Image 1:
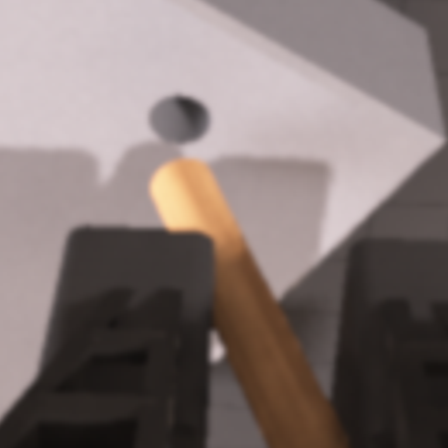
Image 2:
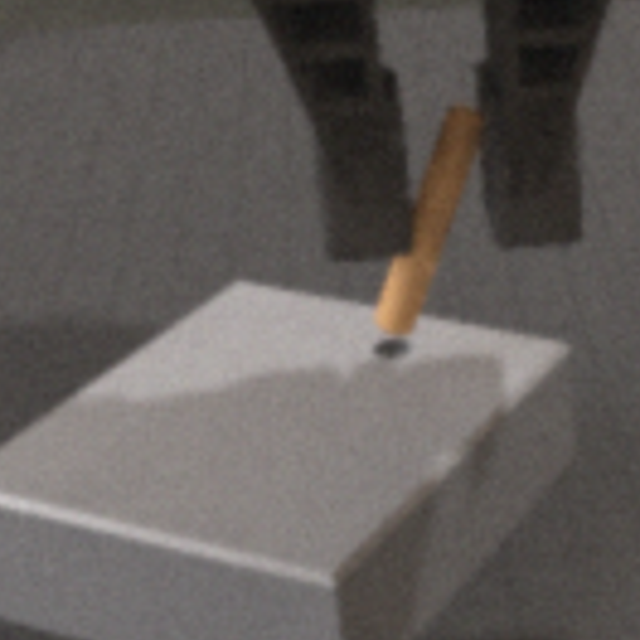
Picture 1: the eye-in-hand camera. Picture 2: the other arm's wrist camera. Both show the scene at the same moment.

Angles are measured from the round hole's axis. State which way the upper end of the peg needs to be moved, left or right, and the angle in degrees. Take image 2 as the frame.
Left, 22 degrees
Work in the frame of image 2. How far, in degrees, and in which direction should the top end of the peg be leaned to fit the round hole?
22° to the left
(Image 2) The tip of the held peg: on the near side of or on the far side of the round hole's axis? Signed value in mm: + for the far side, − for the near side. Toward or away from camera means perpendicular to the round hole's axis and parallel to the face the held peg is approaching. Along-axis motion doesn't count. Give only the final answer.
-3
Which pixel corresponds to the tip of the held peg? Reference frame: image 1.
(178, 175)
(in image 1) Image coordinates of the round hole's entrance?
(179, 120)
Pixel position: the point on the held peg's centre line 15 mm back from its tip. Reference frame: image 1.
(241, 307)
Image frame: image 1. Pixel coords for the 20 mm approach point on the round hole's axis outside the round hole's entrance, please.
(164, 297)
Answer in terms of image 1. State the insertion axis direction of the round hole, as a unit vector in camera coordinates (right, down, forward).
[-0.01, -0.60, 0.80]
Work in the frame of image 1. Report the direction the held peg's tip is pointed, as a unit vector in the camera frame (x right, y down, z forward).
[-0.38, -0.60, 0.71]
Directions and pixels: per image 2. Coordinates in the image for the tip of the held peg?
(392, 329)
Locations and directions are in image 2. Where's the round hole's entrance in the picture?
(393, 348)
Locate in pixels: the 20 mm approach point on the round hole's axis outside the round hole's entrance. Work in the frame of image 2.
(380, 203)
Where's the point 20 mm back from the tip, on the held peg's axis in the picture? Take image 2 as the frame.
(441, 189)
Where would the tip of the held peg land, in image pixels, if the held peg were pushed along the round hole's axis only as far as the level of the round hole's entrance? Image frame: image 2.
(395, 357)
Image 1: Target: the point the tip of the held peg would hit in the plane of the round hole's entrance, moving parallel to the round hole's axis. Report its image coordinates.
(180, 144)
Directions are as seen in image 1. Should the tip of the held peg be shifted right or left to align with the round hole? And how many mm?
0 mm
